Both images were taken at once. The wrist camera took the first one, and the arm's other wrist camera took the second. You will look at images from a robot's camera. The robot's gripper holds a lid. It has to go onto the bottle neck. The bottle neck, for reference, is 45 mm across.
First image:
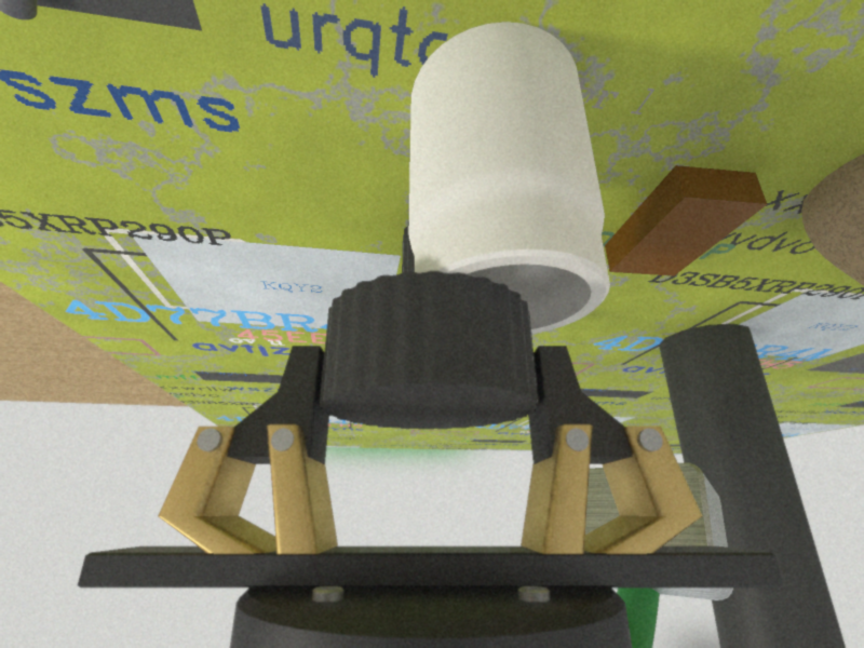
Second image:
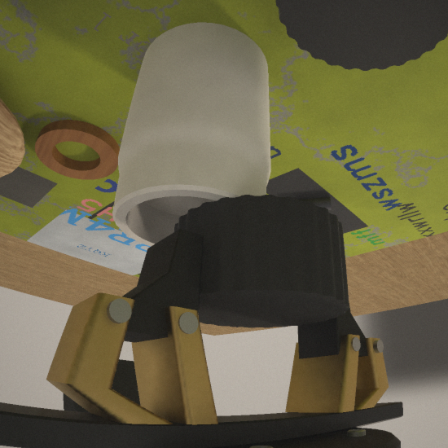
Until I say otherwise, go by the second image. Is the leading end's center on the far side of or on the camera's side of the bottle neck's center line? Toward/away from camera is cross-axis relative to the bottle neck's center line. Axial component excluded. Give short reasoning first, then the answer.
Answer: The second image: leading end at (258, 235), bottle neck at (188, 227)
The first image: leading end at (428, 319), bottle neck at (509, 303)
Let g be the gap along the axis, d the offset away from the second image's camera, and s the offset to the right in the second image
s ≈ 20.6 mm
In the second image it looks 0.9 mm out along the axis: 0.91 g + 0.41 d - 0.04 s = 0.9
In the first image it looks 2.2 mm out along the axis: 0.91 g - 0.38 d + 0.18 s = 2.2
Solving: g = 0.1 mm, d = 4.1 mm
Answer: far side
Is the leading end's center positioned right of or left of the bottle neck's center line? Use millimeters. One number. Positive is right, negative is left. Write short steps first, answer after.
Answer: Leading end at (258, 235), bottle neck at (188, 227)
Gap along the axis ≈ 0.1 mm
Pushed straight on, it lands at (258, 235)
Its miss has a component of 70.1 px right
Scale that way ≈ 3.4 px/mm
Offset = 70.1 / 3.4 = 20.6 mm
Answer: 20.6
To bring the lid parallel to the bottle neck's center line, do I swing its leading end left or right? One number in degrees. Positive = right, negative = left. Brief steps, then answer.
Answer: Leading end at (258, 235)
20 mm back along its center line: (258, 301)
If it were straight, that would be at (258, 301)
The difference has a component of 0.0 px right
At about 3.53 px/mm, that's 0.0 / 3.53 = 0.0 mm
Its back end leans asin(0.0 / 20) = 0° that way
Answer: 0
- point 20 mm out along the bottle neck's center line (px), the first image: (515, 386)
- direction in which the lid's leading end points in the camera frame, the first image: [0.00, -0.92, 0.39]
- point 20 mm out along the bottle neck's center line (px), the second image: (184, 294)
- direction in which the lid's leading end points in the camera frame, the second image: [0.00, -0.92, 0.39]
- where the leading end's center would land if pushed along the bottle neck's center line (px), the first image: (428, 319)
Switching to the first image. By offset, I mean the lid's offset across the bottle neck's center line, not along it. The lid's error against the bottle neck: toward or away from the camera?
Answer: Away
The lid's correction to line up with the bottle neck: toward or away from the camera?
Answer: Toward
